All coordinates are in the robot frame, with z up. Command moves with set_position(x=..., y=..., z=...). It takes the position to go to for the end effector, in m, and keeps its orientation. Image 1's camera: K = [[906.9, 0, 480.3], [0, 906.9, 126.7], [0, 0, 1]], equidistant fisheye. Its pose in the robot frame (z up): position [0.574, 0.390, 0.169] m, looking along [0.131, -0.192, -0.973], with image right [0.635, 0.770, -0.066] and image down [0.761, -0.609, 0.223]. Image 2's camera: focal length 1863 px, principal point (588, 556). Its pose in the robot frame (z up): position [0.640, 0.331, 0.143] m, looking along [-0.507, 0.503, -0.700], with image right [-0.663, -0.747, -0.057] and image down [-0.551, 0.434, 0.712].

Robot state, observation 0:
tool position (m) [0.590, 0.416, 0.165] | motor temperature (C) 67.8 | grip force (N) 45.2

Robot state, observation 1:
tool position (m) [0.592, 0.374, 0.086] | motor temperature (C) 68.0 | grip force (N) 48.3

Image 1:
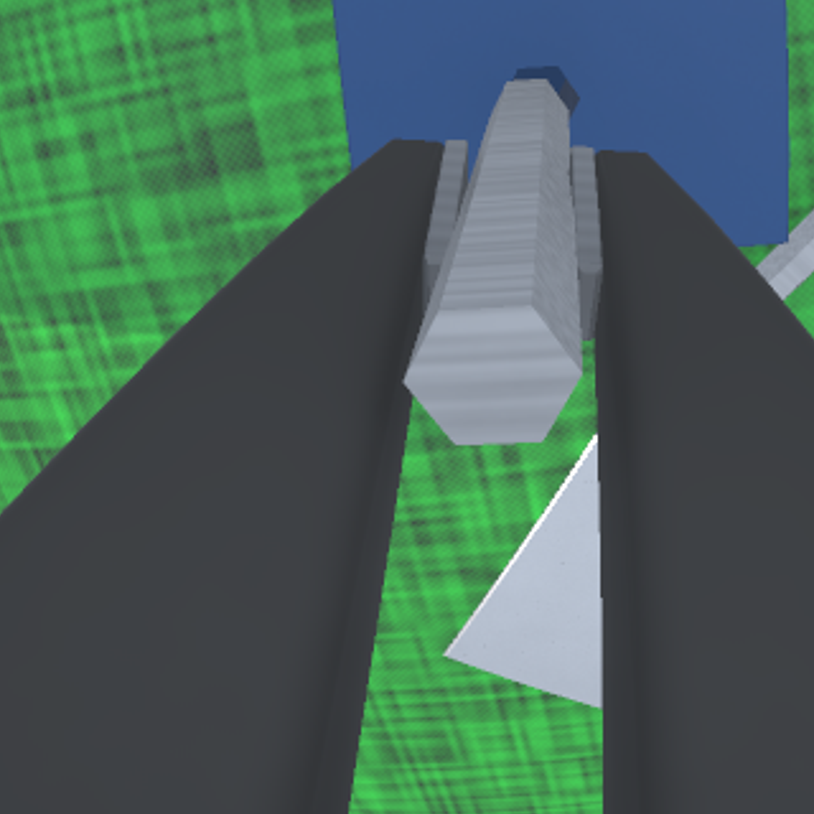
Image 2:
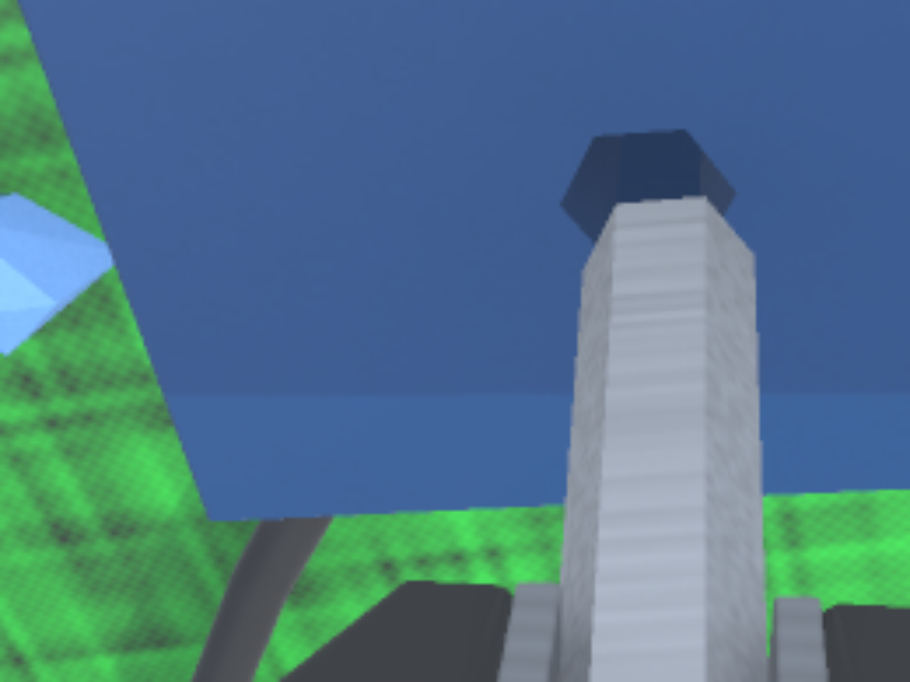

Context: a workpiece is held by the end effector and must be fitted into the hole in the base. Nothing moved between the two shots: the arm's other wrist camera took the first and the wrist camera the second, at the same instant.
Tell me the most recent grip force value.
48.3 N
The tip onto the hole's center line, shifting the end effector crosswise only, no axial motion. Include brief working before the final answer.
Now at [0.592, 0.374, 0.086]
Move by [0.001, 0.001, 0.000]
x: 0.592 + 0.001 = 0.593
y: 0.374 + 0.001 = 0.375
z: 0.086 + 0.000 = 0.086
Answer: set_position(x=0.593, y=0.375, z=0.086)
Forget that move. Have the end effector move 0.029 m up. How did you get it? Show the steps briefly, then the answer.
Now at [0.592, 0.374, 0.086]
Move by [0.000, 0.000, 0.029]
x: 0.592 + 0.000 = 0.592
y: 0.374 + 0.000 = 0.374
z: 0.086 + 0.029 = 0.115
Answer: set_position(x=0.592, y=0.374, z=0.115)
